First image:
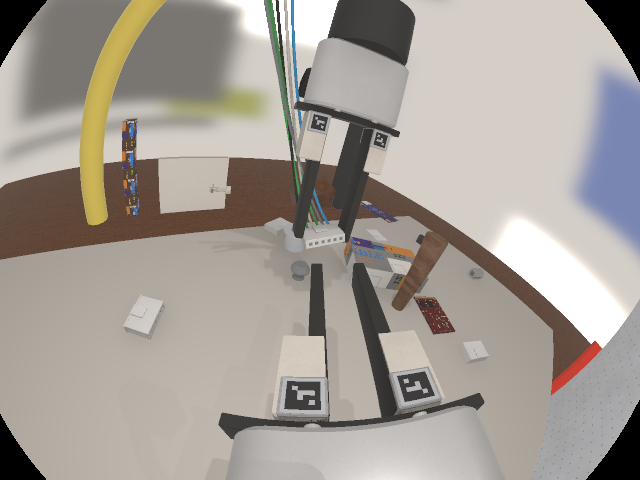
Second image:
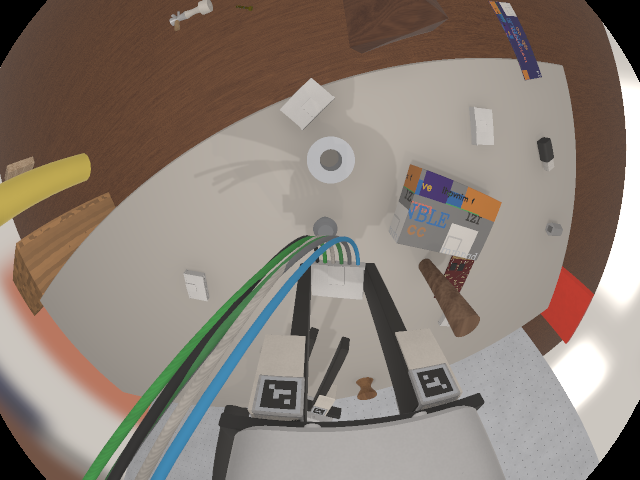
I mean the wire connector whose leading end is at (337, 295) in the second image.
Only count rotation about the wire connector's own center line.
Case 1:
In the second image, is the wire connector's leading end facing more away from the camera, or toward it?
Away
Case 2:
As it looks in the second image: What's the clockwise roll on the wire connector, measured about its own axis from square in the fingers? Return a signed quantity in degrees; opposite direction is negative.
16
